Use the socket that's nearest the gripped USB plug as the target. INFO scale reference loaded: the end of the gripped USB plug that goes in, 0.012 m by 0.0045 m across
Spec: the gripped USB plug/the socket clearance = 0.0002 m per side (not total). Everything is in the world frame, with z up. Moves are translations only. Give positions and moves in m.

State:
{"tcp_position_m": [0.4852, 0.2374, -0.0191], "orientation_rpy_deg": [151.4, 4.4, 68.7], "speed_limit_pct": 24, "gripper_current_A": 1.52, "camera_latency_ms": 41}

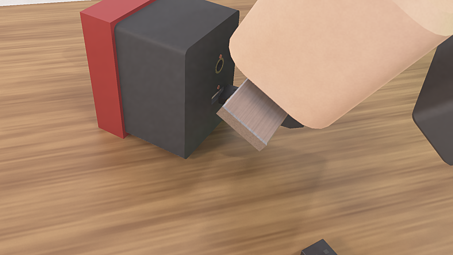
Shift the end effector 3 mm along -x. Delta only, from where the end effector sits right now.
[-0.0030, 0.0000, 0.0000]
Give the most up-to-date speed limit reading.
24%
